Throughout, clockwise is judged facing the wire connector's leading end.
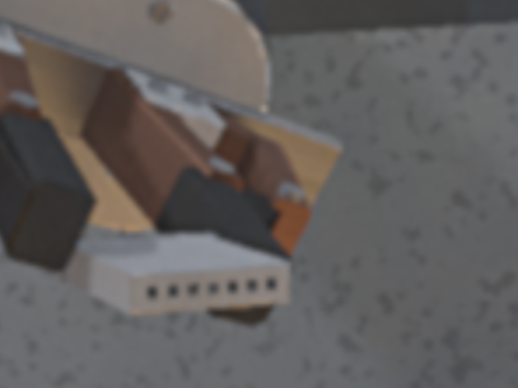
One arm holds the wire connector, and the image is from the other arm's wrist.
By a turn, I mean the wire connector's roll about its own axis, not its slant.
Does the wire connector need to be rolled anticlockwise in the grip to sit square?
No
